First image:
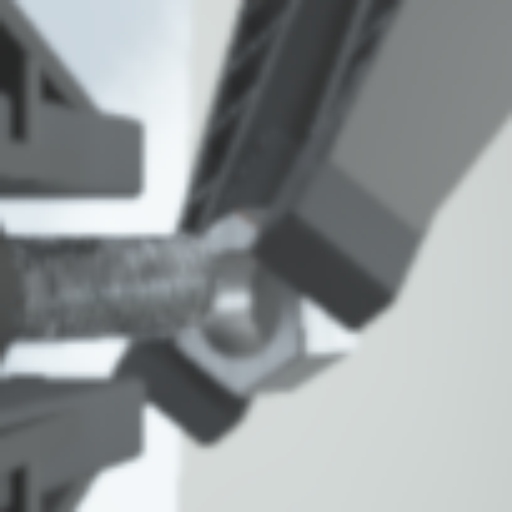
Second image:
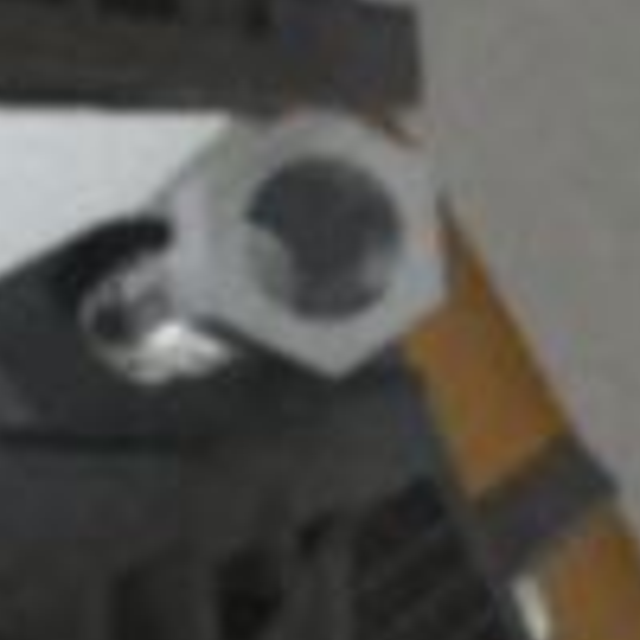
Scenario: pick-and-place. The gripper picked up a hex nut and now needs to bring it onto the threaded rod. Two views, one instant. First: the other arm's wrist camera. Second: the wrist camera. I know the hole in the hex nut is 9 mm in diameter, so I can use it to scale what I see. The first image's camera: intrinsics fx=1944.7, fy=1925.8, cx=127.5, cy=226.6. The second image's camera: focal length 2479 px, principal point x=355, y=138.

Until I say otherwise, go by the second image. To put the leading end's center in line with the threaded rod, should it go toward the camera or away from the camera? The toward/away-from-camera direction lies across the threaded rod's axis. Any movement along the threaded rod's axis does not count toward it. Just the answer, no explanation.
toward
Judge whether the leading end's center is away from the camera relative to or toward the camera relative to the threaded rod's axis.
away
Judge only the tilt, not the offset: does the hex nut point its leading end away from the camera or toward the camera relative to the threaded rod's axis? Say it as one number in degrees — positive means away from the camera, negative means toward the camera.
1
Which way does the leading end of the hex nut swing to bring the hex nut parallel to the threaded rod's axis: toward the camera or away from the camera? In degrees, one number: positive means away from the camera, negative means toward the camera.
-1
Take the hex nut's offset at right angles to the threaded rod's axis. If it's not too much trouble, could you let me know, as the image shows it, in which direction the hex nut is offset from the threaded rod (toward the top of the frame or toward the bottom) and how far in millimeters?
Toward the top of the frame, 1.0 mm
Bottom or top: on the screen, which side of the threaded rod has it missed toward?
top
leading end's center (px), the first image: x=236, y=304
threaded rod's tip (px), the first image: x=182, y=285
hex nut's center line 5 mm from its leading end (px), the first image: x=277, y=301
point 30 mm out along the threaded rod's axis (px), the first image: x=416, y=277
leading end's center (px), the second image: x=288, y=251
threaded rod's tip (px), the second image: x=235, y=288
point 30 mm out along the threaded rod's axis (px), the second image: x=413, y=227
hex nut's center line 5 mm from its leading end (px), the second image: x=314, y=241
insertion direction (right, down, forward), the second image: [-0.32, 0.15, 0.94]
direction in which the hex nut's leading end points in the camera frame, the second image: [-0.30, 0.15, 0.94]
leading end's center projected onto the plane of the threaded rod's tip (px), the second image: x=253, y=264
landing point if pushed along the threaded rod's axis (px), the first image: x=176, y=307
